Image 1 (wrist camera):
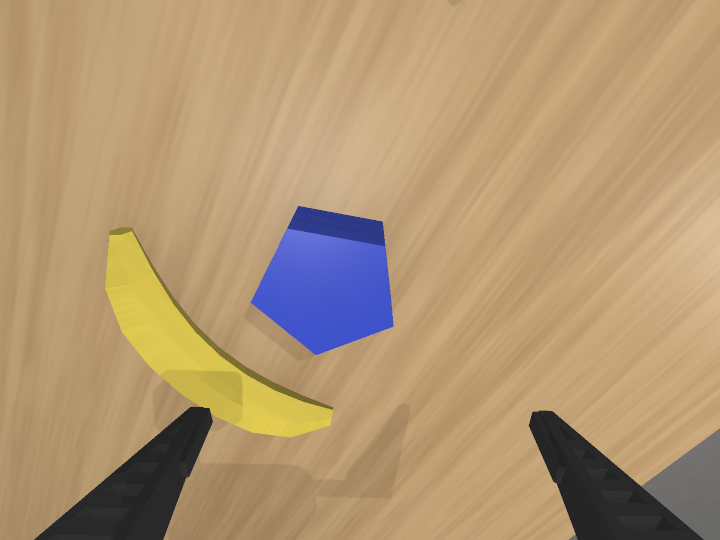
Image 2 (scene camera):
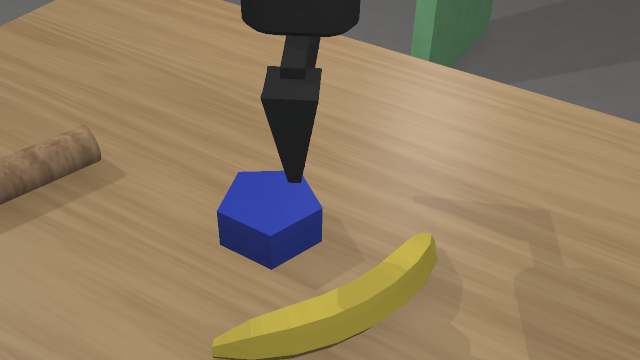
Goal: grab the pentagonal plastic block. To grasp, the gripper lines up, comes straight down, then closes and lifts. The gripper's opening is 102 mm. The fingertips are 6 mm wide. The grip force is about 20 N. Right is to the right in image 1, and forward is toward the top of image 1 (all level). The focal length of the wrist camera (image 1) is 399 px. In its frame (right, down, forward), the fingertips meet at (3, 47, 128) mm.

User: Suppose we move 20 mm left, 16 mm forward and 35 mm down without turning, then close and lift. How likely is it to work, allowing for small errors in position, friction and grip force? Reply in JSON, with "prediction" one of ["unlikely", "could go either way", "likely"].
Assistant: {"prediction": "unlikely"}
